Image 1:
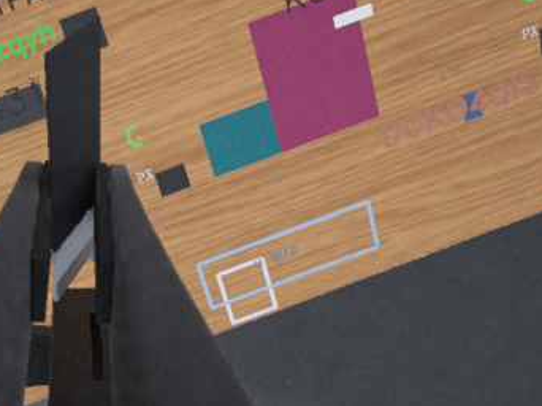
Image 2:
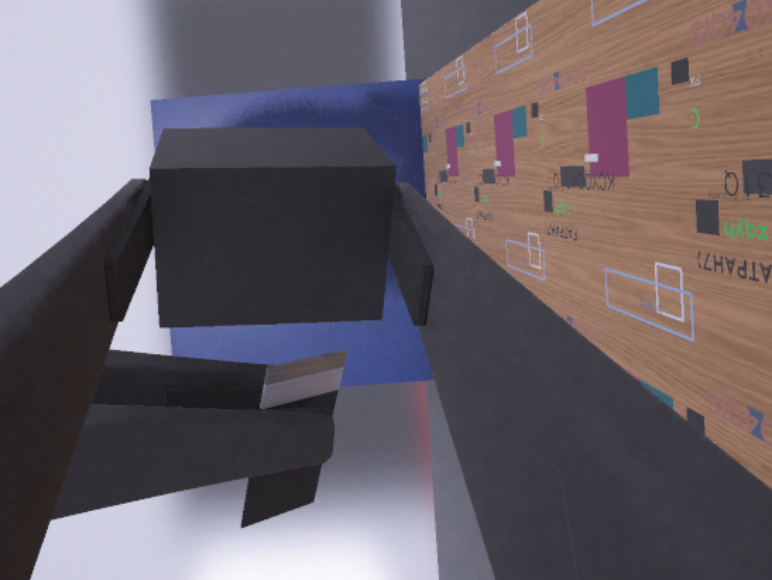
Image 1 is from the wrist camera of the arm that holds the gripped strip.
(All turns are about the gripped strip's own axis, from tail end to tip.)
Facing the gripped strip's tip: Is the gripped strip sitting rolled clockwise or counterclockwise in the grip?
Counterclockwise
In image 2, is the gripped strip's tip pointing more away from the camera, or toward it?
Toward
